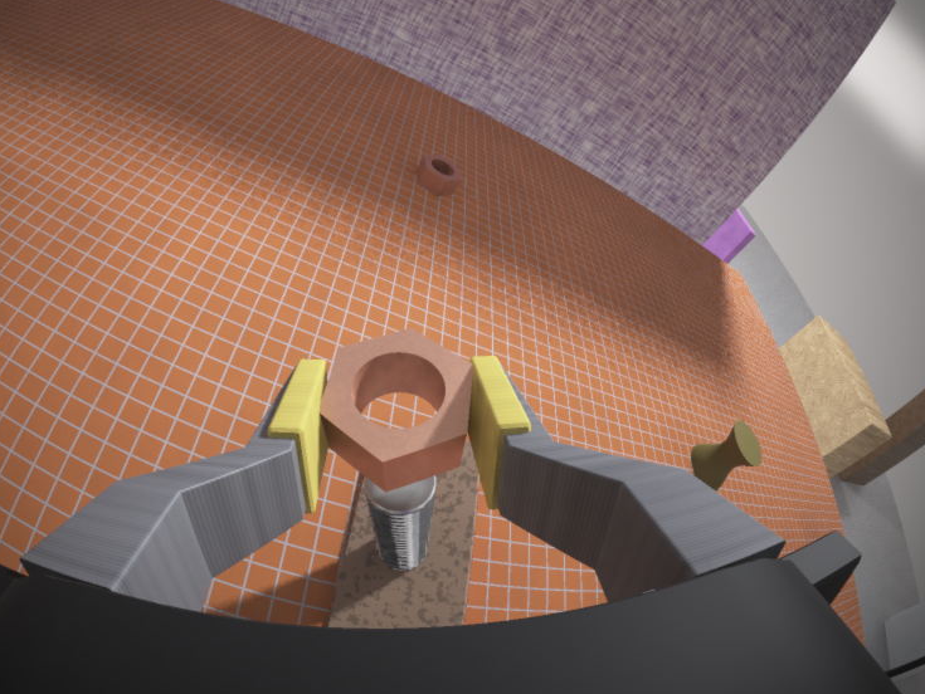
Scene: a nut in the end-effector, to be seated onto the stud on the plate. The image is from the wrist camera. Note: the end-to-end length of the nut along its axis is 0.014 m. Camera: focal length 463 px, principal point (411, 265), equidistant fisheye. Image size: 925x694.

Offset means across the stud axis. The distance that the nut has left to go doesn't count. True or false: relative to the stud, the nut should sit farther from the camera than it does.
False
